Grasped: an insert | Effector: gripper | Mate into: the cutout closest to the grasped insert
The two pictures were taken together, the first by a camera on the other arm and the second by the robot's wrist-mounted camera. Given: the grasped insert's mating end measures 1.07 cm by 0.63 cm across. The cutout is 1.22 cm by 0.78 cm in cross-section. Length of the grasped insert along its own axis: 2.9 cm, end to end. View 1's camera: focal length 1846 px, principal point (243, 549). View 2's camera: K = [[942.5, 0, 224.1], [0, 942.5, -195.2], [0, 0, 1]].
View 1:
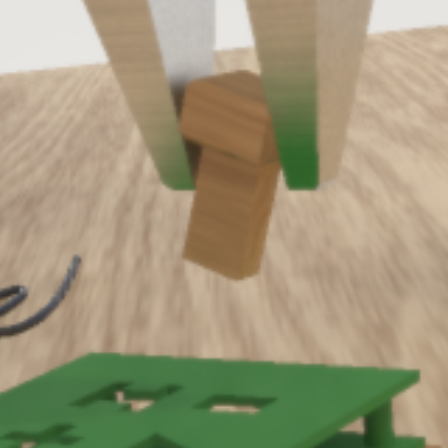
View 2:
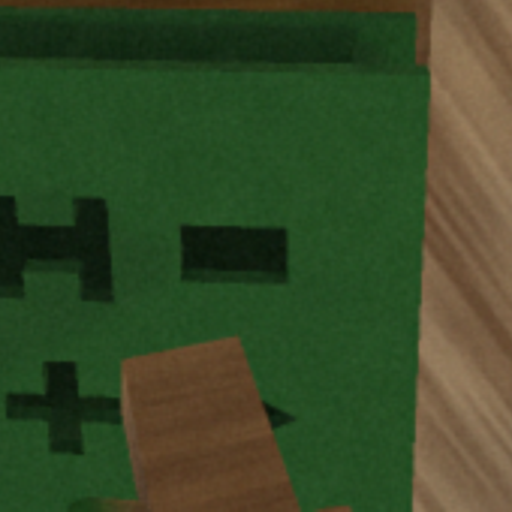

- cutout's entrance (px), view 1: (234, 403)
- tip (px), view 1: (220, 266)
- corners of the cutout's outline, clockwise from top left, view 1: (189, 407), (215, 394), (279, 398), (254, 412)
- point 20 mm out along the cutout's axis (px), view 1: (220, 280)
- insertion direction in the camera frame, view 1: [0.10, 0.93, 0.34]
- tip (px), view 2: (180, 376)
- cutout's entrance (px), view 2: (233, 255)
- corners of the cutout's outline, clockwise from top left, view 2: (178, 224), (286, 228), (287, 285), (180, 281)
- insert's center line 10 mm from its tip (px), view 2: (207, 476)
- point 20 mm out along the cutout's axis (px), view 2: (219, 414)
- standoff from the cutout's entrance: 21 mm
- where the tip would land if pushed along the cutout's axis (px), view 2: (202, 215)
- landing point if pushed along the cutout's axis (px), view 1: (234, 392)
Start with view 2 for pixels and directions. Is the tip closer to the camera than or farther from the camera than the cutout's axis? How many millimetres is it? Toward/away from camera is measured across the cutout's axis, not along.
closer, 5 mm
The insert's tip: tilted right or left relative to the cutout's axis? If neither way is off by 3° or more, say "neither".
left
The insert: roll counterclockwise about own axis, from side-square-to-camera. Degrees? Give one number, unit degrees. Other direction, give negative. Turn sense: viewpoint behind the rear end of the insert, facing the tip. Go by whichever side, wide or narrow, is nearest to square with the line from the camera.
-12.0
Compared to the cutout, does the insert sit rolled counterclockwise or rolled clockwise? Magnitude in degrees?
clockwise, 2.1°
